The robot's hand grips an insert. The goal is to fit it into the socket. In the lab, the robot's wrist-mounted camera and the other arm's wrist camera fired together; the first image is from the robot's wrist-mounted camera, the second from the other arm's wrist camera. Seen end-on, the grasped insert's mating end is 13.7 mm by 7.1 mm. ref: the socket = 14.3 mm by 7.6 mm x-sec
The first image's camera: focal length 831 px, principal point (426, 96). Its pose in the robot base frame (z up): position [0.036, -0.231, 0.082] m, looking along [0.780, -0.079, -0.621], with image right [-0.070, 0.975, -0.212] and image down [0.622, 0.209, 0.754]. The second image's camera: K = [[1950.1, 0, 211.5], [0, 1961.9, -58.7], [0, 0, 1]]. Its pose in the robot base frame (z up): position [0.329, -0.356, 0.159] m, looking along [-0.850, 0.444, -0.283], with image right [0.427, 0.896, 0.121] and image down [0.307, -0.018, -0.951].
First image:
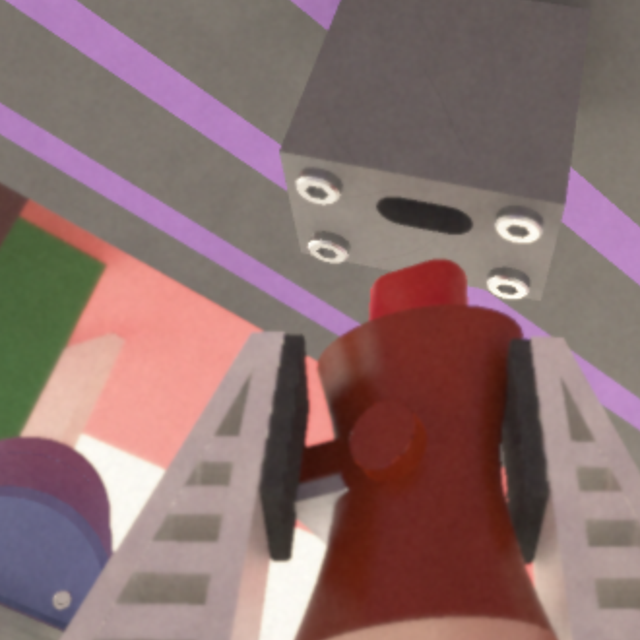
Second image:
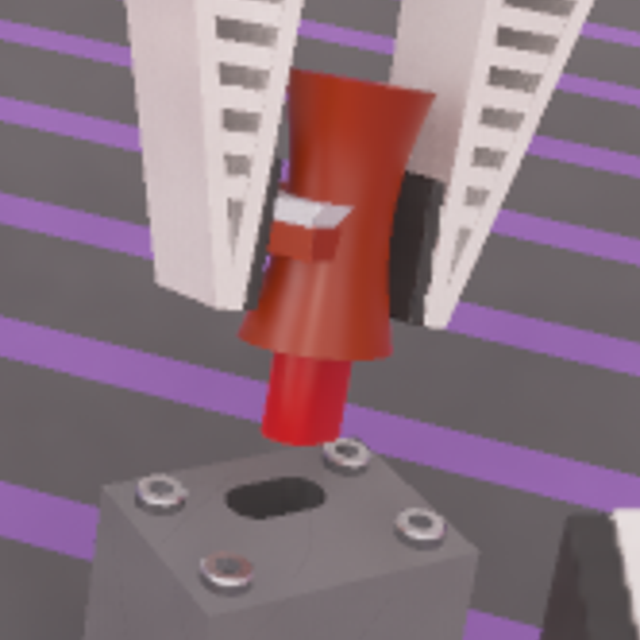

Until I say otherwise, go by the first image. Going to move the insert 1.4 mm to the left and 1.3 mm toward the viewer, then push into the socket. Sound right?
Not yet. Tilt the insert's tail end 10 degrees to the left and 16 degrees away from the viewer, pivoting on its tip. Turn it 26 degrees clockwise, as seen from its tail end. Then make that move, and slide it straight in.
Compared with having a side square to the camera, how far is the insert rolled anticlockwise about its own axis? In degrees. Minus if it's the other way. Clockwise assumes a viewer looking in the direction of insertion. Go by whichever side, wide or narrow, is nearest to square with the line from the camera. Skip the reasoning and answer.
+25
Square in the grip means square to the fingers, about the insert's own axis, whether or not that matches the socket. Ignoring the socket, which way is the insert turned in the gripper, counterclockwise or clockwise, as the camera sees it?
It's turned counterclockwise in the gripper.
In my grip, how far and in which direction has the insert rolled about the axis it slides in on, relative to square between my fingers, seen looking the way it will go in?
26° counterclockwise
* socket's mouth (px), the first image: (424, 216)
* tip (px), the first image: (418, 282)
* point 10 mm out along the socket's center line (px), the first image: (408, 278)
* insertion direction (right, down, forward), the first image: [0.21, -0.75, 0.62]
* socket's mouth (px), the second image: (275, 497)
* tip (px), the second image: (300, 436)
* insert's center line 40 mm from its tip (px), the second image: (353, 126)
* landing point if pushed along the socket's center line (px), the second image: (290, 502)
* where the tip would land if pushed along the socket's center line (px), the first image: (432, 223)
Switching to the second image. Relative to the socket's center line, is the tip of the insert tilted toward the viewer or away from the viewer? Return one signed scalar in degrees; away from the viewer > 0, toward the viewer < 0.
-19
